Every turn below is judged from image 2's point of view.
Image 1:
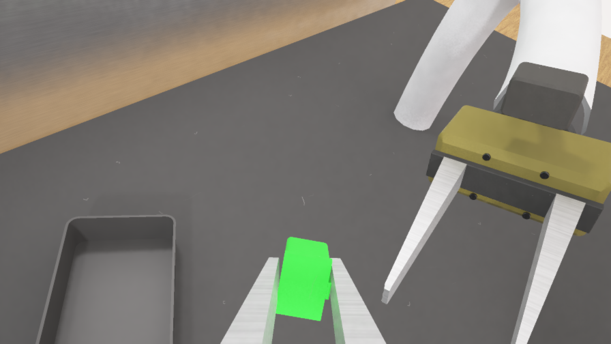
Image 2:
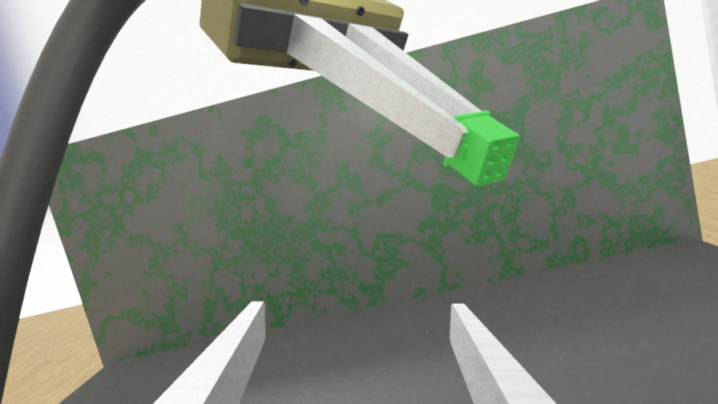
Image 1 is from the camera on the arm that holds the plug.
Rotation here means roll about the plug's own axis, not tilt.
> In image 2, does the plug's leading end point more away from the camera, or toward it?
Toward
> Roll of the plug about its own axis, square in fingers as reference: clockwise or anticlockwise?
Anticlockwise
